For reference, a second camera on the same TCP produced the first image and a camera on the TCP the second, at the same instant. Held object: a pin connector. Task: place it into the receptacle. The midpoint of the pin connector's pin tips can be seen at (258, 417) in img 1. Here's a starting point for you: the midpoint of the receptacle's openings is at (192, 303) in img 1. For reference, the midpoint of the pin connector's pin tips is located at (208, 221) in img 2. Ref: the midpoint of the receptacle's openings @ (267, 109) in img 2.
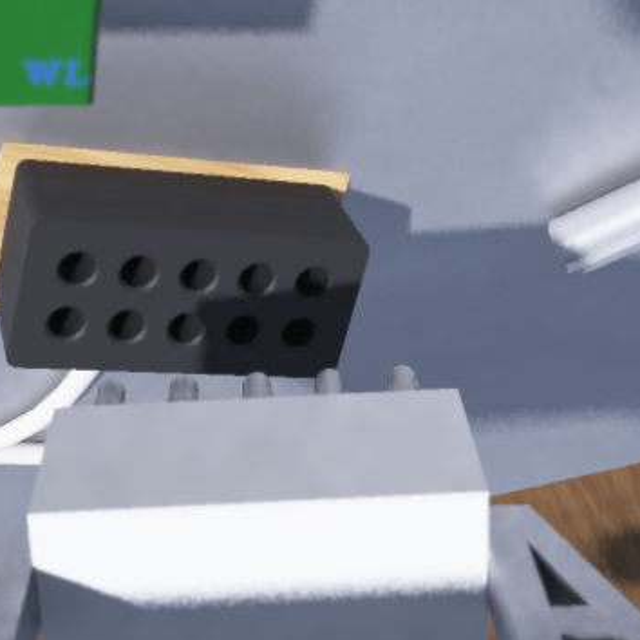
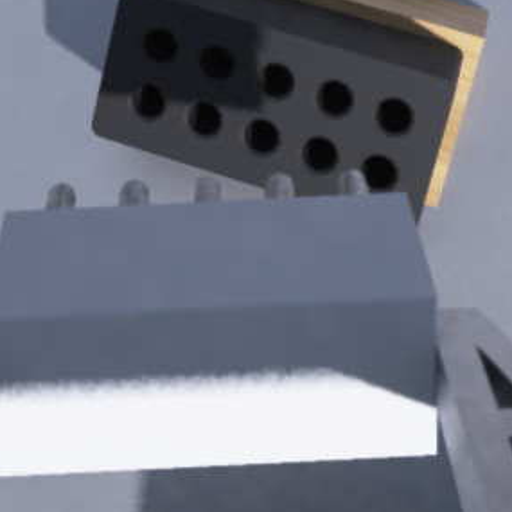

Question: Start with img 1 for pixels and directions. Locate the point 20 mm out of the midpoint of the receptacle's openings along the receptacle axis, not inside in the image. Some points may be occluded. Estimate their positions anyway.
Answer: (231, 394)
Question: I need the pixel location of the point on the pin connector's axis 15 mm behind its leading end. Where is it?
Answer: (260, 494)
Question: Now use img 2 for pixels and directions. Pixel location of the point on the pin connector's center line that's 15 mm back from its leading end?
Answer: (210, 298)
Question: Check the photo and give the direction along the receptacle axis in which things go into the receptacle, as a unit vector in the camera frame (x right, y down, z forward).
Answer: [0.23, -0.16, 0.96]
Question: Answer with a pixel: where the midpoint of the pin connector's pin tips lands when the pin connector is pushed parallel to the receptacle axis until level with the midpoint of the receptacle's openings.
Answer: (261, 135)
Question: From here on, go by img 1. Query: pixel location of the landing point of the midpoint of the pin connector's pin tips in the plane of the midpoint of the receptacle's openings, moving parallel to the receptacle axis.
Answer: (197, 279)
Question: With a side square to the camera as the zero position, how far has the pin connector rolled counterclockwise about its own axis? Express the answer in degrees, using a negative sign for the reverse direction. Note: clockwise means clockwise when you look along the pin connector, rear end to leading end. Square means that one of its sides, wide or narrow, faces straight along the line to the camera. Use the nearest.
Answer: 1
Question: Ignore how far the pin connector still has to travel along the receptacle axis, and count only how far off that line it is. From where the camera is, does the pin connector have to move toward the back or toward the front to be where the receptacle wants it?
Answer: back
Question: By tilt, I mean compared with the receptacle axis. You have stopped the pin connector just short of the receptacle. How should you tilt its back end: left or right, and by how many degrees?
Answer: Right, 11°
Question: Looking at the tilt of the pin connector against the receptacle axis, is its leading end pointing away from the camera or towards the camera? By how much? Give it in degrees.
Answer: 12° away
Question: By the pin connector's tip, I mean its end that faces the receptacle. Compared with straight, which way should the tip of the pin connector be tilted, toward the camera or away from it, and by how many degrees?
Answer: Toward the camera, 12°
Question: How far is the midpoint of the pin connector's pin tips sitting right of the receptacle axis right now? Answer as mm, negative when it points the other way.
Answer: 1.8
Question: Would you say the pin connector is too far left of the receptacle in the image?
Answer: No
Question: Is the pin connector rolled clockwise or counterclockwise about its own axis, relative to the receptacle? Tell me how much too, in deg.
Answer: 15° counterclockwise
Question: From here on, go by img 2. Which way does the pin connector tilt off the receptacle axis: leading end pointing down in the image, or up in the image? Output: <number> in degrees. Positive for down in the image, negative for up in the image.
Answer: -8
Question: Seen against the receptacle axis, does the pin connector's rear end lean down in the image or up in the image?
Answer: Down
